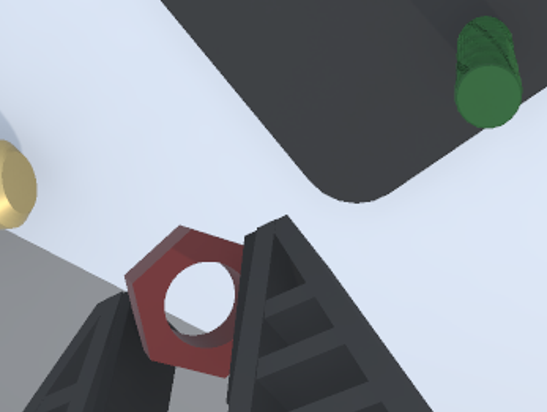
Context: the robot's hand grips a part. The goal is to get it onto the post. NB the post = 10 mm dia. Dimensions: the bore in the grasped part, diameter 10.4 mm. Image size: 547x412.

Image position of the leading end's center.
(195, 295)

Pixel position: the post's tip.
(488, 97)

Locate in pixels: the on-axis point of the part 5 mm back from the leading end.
(202, 300)

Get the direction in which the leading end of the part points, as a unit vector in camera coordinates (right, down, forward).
[-0.37, -0.14, 0.92]

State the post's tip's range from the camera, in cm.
12.7 cm

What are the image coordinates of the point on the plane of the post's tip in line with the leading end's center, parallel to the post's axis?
(250, 199)

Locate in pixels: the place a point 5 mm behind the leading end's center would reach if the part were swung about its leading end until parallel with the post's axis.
(183, 315)

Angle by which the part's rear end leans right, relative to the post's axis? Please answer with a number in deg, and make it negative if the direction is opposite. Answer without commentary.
21

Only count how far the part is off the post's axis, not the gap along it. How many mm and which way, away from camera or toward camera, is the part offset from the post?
28 mm away from the camera.

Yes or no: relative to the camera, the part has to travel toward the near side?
Yes

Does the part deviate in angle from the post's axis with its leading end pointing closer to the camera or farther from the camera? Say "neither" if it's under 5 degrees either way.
farther

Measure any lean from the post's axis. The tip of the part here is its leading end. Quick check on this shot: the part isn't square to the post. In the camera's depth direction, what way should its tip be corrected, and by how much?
Toward the camera, 29°
